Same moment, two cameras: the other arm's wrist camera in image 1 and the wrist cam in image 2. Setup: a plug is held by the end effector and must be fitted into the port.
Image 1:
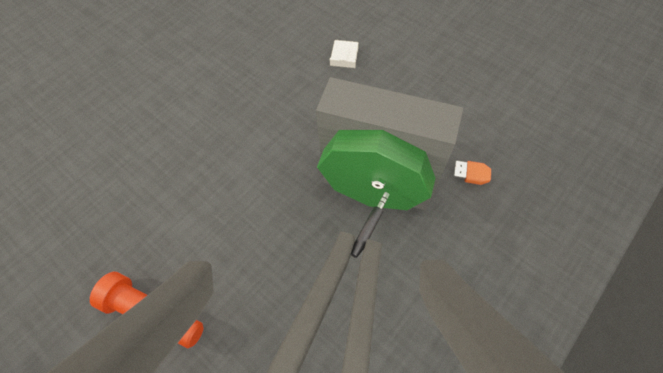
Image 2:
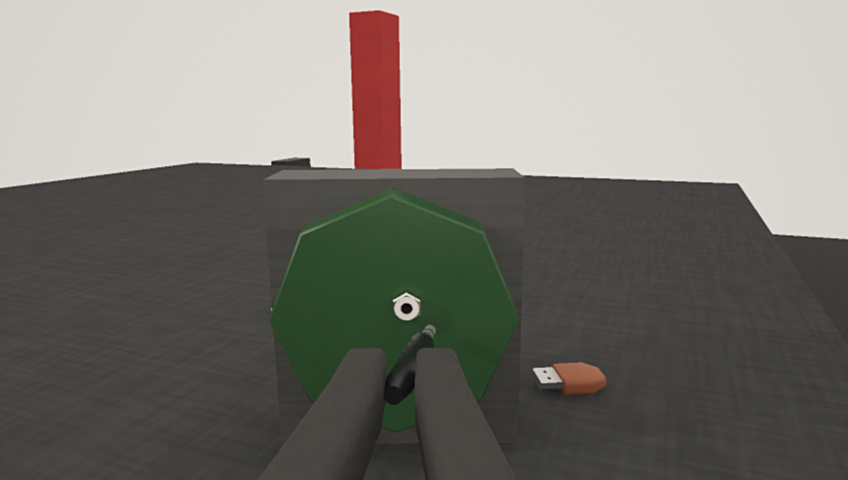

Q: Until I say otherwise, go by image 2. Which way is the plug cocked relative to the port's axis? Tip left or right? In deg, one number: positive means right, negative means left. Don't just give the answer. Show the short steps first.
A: Tip at (430,329)
50 mm back along its center line: (393,395)
If it were straight, that would be at (431,411)
The difference has a component of 38.7 px left
At about 4.37 px/mm, that's 38.7 / 4.37 = 8.9 mm
Its back end leans asin(8.9 / 50) = 10° that way, so its tip points right
Answer: 10
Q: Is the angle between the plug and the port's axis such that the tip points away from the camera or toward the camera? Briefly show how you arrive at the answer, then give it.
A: Tip at (430,329)
50 mm back along its center line: (393,395)
If it were straight, that would be at (431,411)
The difference has a component of 13.3 px toward the camera
At about 3.99 px/mm, that's 13.3 / 3.99 = 3.3 mm
Its back end leans asin(3.3 / 50) = 4° that way, so its tip points away from the camera
Answer: Away
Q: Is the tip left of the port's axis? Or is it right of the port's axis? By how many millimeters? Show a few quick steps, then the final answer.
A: Tip at (430,329), port at (406,308)
Gap along the axis ≈ 0.4 mm
Pushed straight in, it lands at (430,329)
Its miss has a component of 24.6 px right
Scale that way ≈ 3.23 px/mm
Offset = 24.6 / 3.23 = 7.6 mm
Answer: 7.6 mm right
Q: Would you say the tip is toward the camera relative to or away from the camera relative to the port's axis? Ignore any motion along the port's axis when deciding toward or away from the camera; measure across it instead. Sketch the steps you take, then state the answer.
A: Image 2: tip at (430,329), port at (406,308)
Image 1: tip at (387,193), port at (377,185)
Let g be the gap along the axis, d the offset away from image 2's camera, and s the offset to the right in image 2
s ≈ 7.6 mm
In image 2 it looks 5.8 mm out along the axis: 0.34 g + 0.94 d - 0.06 s = 5.8
In image 1 it looks 3.3 mm out along the axis: 0.89 g + 0.46 d - 0.01 s = 3.3
Solving: g = 0.4 mm, d = 6.5 mm
Answer: Away
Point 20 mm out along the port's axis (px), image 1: (369,212)
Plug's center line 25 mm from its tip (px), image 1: (371,223)
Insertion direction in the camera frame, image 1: [0.31, -0.85, 0.42]
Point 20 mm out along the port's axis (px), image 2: (404,333)
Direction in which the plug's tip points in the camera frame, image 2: [0.18, -0.15, 0.97]
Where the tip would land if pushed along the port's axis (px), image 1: (387,192)
